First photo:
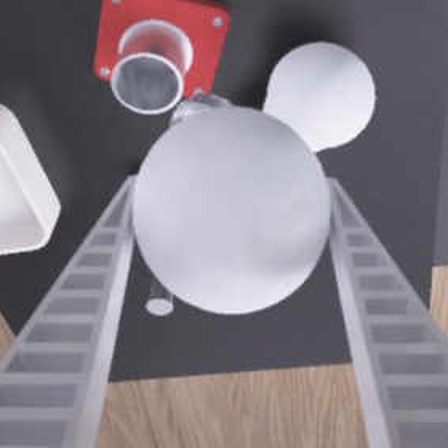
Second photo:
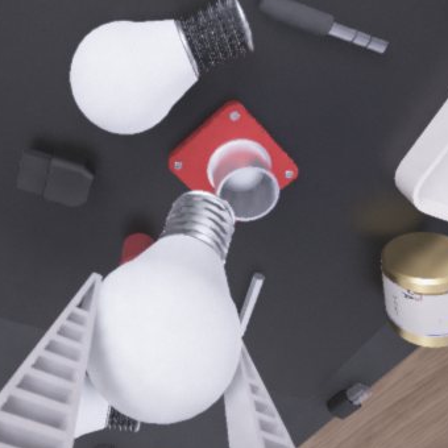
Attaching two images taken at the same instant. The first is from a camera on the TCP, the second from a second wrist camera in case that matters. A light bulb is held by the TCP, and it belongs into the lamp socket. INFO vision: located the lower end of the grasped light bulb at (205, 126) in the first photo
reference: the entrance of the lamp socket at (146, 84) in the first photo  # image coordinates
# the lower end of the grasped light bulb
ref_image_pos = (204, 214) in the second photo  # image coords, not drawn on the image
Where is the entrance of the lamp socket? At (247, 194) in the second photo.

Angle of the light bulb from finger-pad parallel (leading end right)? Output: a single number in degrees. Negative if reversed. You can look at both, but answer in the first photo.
-10
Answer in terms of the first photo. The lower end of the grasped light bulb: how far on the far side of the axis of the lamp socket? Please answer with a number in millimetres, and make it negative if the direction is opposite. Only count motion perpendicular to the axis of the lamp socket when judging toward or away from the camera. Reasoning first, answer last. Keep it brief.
The first photo: leading end at (205, 126), lamp socket at (146, 84)
The second photo: leading end at (204, 214), lamp socket at (247, 194)
Let g be the gap along the axis, d the offset away from the first photo's camera, and s the offset to the right in the first photo
s ≈ 24.6 mm
In the first photo it looks 9.2 mm out along the axis: 0.56 g + 0.82 d - 0.09 s = 9.2
In the second photo it looks 1.9 mm out along the axis: 0.53 g - 0.37 d - 0.76 s = 1.9
Solving: g = 32.9 mm, d = -8.5 mm
So: -8.5
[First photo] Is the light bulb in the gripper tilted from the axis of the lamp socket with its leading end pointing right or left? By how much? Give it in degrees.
left, 6°
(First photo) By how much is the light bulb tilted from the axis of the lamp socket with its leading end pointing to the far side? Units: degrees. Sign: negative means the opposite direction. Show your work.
Leading end at (205, 126)
50 mm back along its center line: (227, 193)
If it were straight, that would be at (196, 242)
The difference has a component of 44.8 px to the near side
At about 2.75 px/mm, that's 44.8 / 2.75 = 16.3 mm
Its rear end leans asin(16.3 / 50) = 19° that way, so its leading end points to the far side
So: +19
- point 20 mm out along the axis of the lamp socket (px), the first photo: (139, 113)
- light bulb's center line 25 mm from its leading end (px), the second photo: (187, 260)
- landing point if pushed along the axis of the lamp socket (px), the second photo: (198, 175)
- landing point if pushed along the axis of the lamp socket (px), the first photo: (208, 77)
